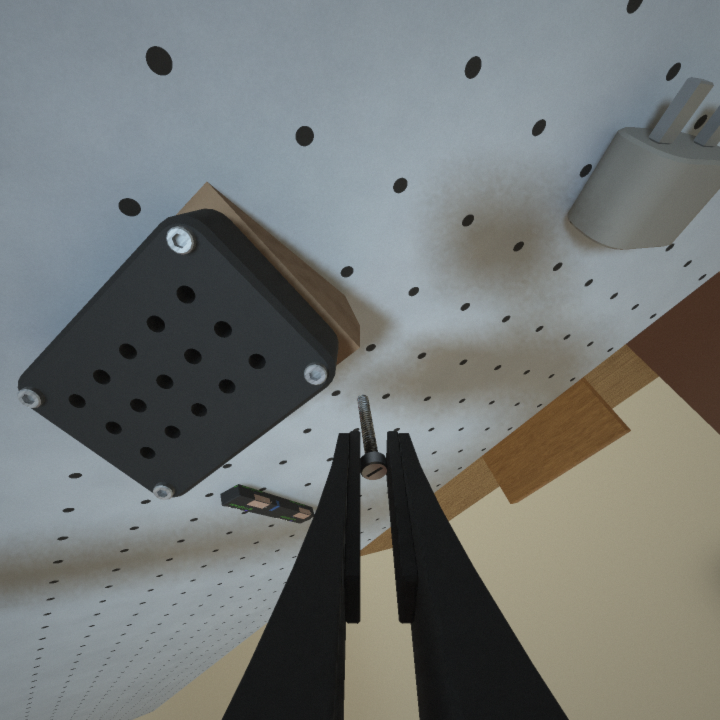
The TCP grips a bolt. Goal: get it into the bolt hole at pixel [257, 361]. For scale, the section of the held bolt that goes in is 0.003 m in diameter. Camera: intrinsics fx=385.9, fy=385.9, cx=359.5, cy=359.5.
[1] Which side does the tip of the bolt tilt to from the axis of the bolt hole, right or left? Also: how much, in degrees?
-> 8 degrees left
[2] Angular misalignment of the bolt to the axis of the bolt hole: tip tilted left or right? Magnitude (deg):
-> 8 degrees left
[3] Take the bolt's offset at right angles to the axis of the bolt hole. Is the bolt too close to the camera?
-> No.
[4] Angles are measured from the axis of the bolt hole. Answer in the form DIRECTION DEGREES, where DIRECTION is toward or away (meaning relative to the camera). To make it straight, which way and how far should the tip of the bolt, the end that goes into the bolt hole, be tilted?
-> away 7
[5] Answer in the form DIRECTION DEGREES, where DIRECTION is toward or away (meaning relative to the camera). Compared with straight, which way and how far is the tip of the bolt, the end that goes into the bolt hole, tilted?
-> toward 7
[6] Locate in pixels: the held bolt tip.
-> (362, 398)
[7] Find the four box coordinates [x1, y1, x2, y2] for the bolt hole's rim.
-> [248, 353, 265, 369]
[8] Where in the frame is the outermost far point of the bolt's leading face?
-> (361, 403)
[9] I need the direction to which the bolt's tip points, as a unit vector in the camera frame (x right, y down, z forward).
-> [-0.10, -0.57, 0.82]
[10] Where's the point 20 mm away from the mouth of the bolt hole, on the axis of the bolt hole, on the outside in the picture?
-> (232, 406)
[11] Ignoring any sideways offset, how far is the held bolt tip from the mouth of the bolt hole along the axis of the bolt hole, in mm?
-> 1.4 mm
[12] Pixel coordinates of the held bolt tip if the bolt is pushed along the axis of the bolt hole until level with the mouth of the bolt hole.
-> (362, 395)
